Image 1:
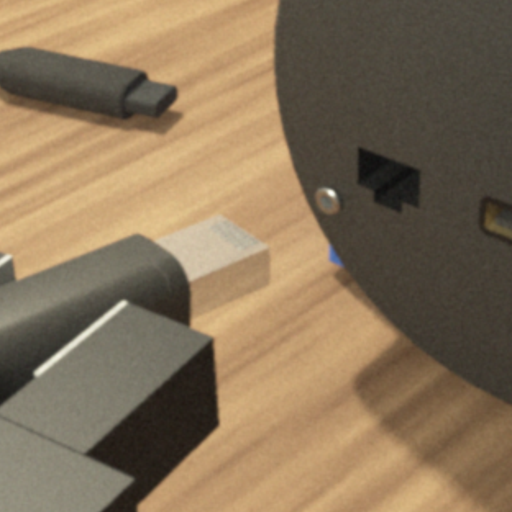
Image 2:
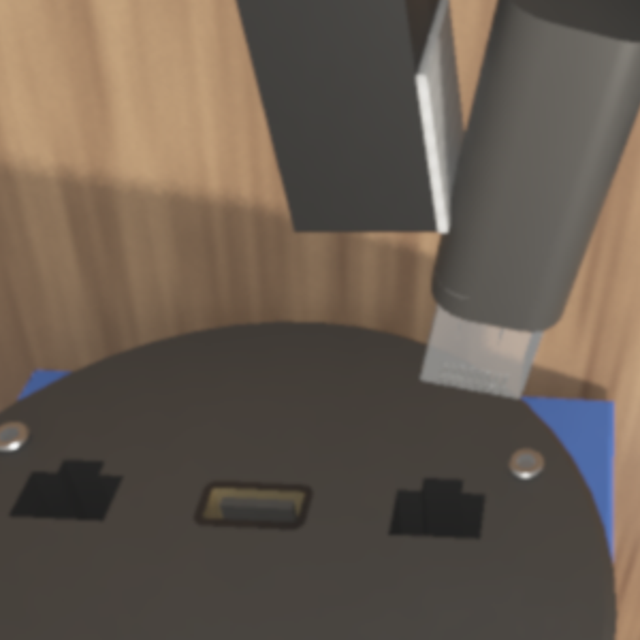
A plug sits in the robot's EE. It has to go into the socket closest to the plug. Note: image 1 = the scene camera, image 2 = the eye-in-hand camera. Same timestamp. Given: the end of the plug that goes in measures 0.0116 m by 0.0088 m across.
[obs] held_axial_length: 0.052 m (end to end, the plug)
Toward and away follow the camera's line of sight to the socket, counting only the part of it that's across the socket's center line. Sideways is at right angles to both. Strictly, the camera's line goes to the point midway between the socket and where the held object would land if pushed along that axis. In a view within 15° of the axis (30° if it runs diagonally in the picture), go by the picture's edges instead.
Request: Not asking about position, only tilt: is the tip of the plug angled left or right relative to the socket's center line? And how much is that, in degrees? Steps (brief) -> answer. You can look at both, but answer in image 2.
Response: Tip at [473, 368]
30 mm back along its center line: [530, 179]
If it were straight, that would be at [470, 162]
The difference has a component of 58.8 px right
At about 10.16 px/mm, that's 58.8 / 10.16 = 5.8 mm
Its rear end leans asin(5.8 / 30) = 11° that way, so its tip points left
Answer: Left, 11 degrees
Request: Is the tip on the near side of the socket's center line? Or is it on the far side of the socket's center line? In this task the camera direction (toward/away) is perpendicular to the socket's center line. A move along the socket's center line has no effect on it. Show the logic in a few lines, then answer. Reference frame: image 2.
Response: Image 2: tip at [473, 368], socket at [437, 514]
Image 1: tip at [245, 248], socket at [388, 177]
Let g be the gap along the axis, d the offset away from image 2's camera, and s the offset to the right in image 2
s ≈ 5.0 mm
In image 2 it looks 16.0 mm out along the axis: 0.57 g + 0.82 d - 0.02 s = 16.0
In image 1 it looks -3.8 mm across the axis (down is positive): 0.78 d - 0.63 s = -3.8
Solving: g = 29.4 mm, d = -0.8 mm
Answer: Near side
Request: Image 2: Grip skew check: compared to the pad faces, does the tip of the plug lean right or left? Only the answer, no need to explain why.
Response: Left
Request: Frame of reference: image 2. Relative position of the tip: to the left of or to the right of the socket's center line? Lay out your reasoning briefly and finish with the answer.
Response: Tip at [473, 368], socket at [437, 514]
Gap along the axis ≈ 29.5 mm
Pushed straight in, it lands at [475, 516]
Its miss has a component of 37.1 px right
Scale that way ≈ 7.5 px/mm
Offset = 37.1 / 7.5 = 4.9 mm
Answer: Right
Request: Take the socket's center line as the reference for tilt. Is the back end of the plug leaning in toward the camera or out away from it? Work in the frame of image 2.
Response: toward
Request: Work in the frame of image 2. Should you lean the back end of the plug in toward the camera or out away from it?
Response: away
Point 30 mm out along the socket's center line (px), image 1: [270, 262]
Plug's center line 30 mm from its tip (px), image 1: [71, 323]
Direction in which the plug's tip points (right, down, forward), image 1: [0.72, -0.34, 0.60]
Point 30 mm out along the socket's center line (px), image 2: [430, 362]
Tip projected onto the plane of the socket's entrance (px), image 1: [362, 166]
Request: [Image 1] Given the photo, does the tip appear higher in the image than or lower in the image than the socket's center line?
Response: Higher
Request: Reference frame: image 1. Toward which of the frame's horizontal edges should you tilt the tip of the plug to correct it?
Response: Toward the top edge
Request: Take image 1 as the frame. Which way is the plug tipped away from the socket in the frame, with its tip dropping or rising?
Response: dropping
